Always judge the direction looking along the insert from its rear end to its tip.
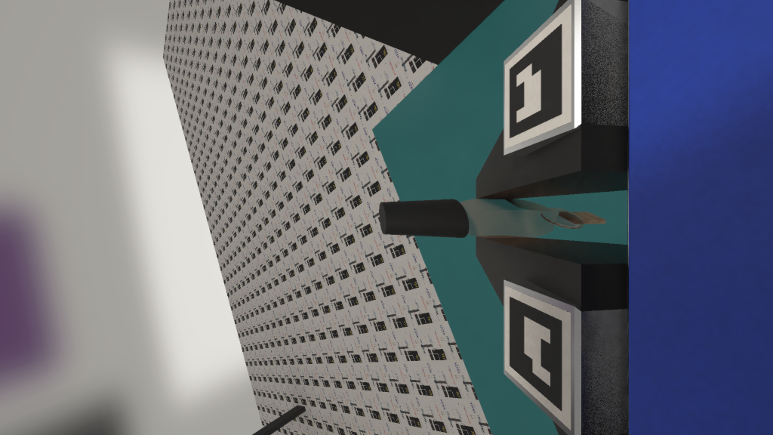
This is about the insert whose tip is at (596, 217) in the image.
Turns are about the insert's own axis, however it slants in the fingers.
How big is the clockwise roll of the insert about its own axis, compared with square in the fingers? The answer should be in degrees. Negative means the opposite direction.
21
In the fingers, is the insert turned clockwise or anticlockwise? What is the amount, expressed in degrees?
clockwise, 21 degrees
